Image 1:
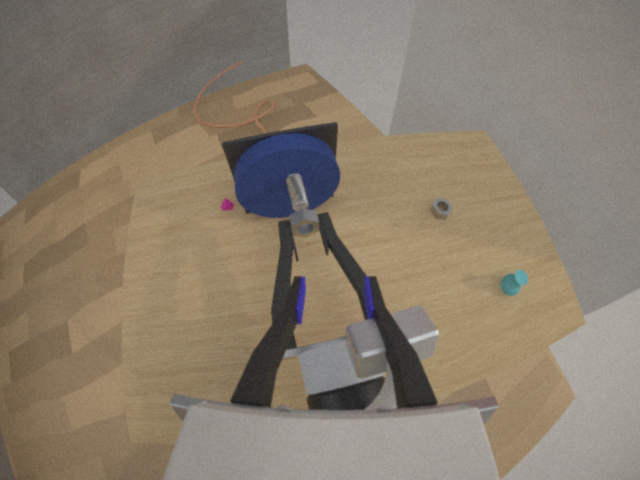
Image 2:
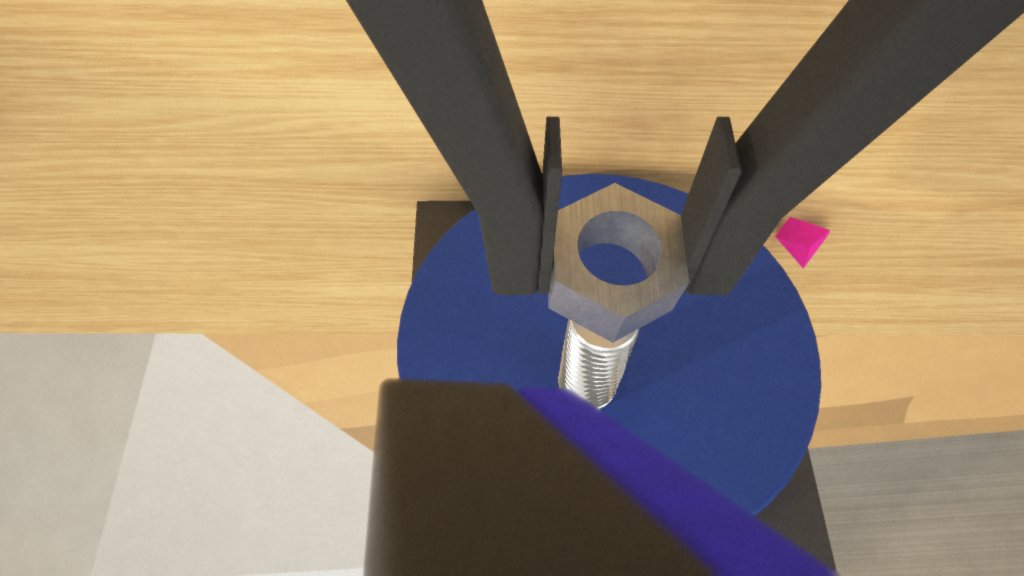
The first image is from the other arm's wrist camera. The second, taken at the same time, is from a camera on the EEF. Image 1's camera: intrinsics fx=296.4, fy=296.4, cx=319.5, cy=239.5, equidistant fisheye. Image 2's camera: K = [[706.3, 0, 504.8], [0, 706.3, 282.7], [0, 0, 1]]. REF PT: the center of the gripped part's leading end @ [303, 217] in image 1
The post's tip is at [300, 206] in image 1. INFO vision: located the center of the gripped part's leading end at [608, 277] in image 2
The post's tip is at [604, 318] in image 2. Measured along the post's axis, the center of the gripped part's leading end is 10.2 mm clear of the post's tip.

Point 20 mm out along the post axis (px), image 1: [304, 223]
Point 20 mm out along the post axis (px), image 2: [617, 270]
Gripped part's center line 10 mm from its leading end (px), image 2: [616, 255]
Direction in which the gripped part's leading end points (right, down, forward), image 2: [-0.03, 0.43, 0.90]
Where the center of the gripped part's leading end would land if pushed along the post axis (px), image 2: [602, 301]
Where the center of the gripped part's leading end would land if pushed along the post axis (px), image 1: [301, 209]
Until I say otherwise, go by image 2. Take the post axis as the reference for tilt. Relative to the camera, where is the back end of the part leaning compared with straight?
Toward the camera
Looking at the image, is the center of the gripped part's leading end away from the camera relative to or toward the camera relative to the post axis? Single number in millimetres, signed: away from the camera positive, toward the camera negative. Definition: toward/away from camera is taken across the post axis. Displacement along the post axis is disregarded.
4.1
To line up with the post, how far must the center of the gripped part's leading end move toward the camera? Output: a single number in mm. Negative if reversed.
4.1
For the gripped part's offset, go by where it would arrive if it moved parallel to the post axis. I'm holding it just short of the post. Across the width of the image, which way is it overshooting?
To the left.
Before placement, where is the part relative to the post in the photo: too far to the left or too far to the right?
It's too far to the left.
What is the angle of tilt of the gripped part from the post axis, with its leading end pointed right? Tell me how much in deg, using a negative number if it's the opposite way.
-3
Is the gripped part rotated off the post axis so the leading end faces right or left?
Left
